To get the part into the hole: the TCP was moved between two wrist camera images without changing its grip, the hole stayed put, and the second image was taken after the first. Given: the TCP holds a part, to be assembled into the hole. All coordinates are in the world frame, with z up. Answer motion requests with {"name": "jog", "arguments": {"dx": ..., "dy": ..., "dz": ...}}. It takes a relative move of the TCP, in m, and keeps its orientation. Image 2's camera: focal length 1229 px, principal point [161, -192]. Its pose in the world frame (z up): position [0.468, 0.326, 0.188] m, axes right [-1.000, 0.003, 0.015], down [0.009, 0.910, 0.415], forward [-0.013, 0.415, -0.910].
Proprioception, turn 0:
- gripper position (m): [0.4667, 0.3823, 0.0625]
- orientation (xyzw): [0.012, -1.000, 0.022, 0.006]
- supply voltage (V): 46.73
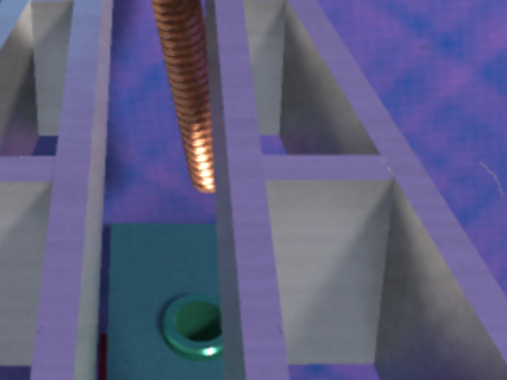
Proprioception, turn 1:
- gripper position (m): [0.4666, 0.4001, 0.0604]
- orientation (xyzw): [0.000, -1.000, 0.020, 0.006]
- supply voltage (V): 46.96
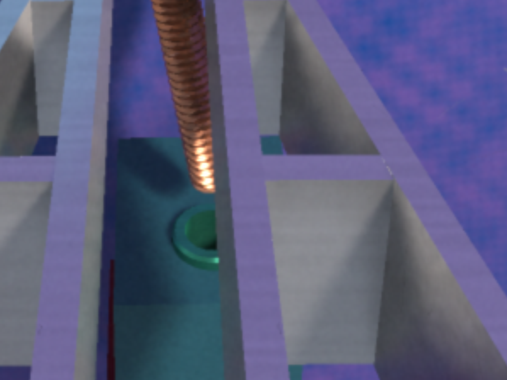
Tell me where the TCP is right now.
[0.4666, 0.4001, 0.0604]
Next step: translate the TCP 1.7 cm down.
{"name": "jog", "arguments": {"dx": 0.0000, "dy": 0.0000, "dz": -0.0170}}
